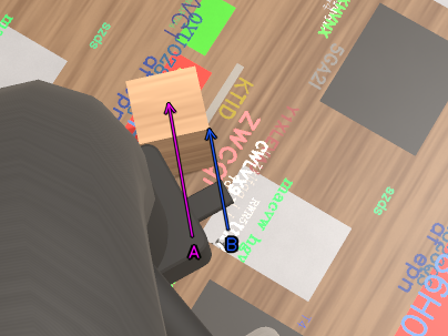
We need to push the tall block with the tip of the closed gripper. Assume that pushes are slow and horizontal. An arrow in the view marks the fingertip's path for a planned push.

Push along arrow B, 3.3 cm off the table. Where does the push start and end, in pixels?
From (228, 229) to (209, 129)

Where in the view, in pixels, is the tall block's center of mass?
(173, 126)

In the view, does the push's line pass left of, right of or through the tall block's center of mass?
Right of it

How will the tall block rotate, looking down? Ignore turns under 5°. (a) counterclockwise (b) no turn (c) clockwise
a
